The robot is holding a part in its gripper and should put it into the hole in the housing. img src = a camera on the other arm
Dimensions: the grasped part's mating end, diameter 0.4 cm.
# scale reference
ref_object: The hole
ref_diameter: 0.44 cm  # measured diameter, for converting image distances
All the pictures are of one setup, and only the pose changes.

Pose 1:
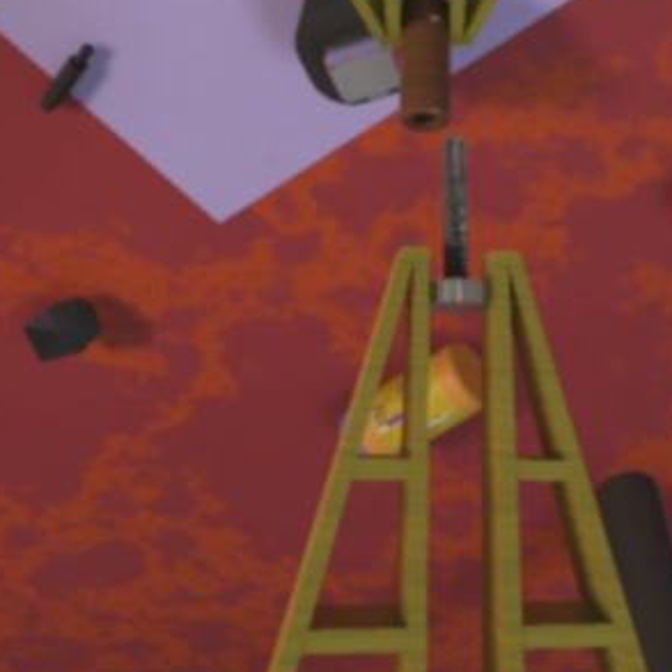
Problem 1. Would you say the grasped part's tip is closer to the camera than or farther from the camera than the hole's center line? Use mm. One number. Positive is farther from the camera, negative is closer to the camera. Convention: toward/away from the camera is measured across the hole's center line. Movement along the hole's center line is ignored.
-1.5
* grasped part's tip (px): [454, 140]
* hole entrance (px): [424, 121]
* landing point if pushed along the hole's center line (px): [453, 117]

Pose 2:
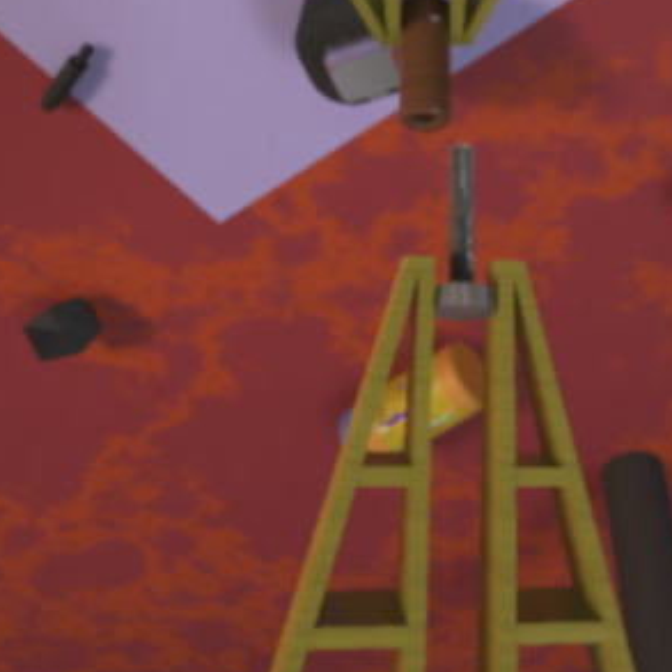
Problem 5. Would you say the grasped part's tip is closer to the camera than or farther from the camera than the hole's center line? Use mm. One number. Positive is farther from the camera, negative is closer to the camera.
0.6
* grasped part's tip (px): [461, 149]
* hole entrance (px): [424, 121]
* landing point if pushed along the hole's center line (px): [461, 123]

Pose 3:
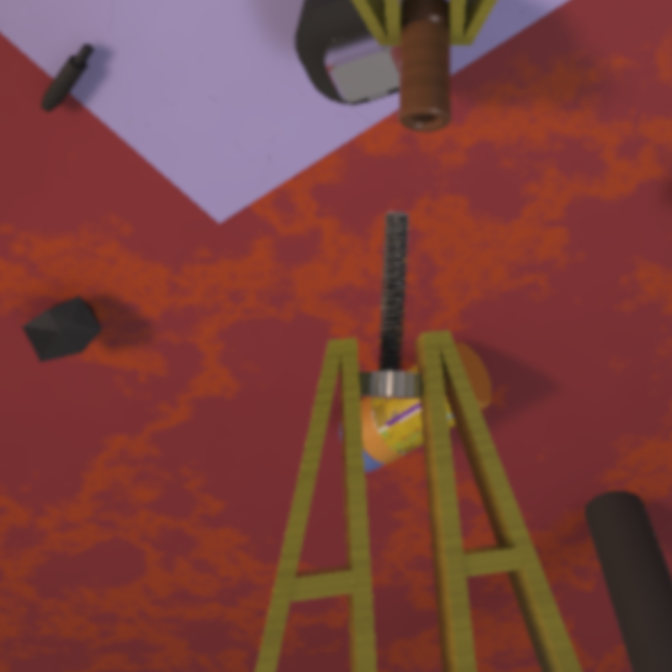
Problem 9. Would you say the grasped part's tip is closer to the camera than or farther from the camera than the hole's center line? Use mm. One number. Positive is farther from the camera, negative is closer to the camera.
0.9
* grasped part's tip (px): [397, 214]
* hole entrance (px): [424, 121]
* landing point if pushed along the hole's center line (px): [399, 123]
